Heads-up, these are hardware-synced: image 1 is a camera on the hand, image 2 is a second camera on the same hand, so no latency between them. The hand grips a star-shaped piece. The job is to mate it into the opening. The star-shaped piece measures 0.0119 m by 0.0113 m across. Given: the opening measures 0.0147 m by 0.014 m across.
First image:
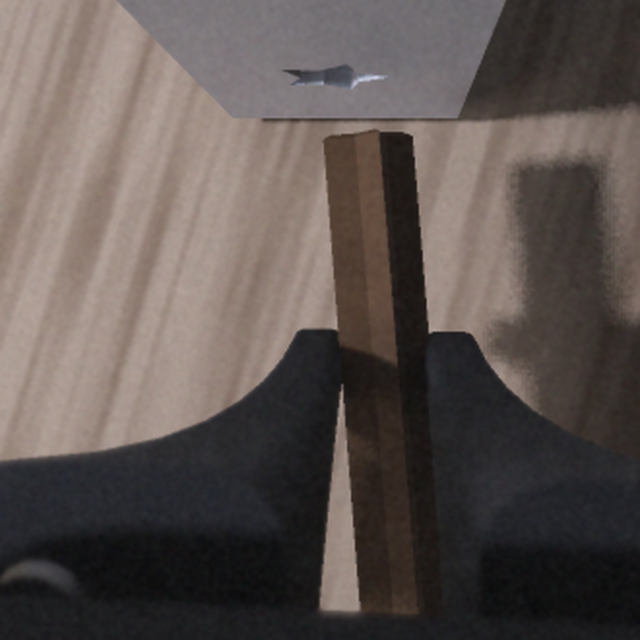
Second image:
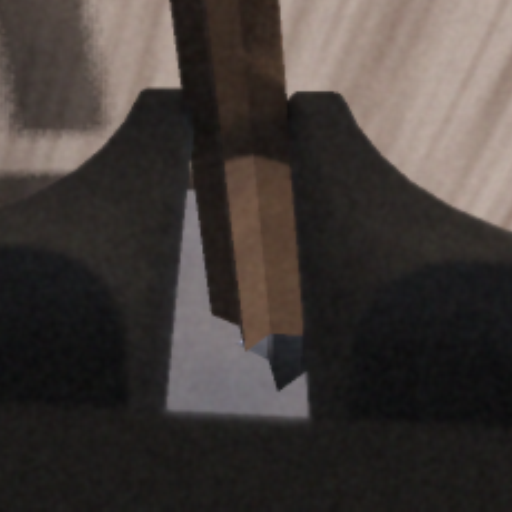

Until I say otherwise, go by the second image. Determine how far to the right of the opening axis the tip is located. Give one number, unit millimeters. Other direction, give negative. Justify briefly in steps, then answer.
Tip at (261, 316), opening at (294, 345)
Gap along the axis ≈ 8.3 mm
Pushed straight in, it lands at (260, 362)
Its miss has a component of 33.2 px left
Scale that way ≈ 7.84 px/mm
Offset = 33.2 / 7.84 = 4.2 mm
=> -4.2
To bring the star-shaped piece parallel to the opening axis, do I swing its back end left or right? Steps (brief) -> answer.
Tip at (261, 316)
30 mm back along its center line: (241, 119)
If it were straight, that would be at (267, 120)
The difference has a component of 25.3 px left
At about 9.14 px/mm, that's 25.3 / 9.14 = 2.8 mm
Its back end leans asin(2.8 / 30) = 5° that way, so its tip points right
=> right
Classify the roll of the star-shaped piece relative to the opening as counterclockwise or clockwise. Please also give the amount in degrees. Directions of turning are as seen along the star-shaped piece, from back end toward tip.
0°
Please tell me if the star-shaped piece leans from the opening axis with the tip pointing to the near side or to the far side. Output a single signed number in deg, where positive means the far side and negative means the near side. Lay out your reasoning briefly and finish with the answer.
If it were straight, the star-shaped piece would be seen about 43° from end-on
It's seen about 44° from end-on
Its back end leans 44 - 43 = 1° to the far side, so its tip points to the near side
=> -1
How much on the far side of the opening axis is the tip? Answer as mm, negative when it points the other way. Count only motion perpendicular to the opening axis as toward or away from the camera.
-3.2
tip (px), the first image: (363, 135)
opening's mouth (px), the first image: (331, 77)
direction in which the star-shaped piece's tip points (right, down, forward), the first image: [-0.08, -1.00, 0.05]
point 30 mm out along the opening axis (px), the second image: (303, 163)
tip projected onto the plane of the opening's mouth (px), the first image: (364, 72)
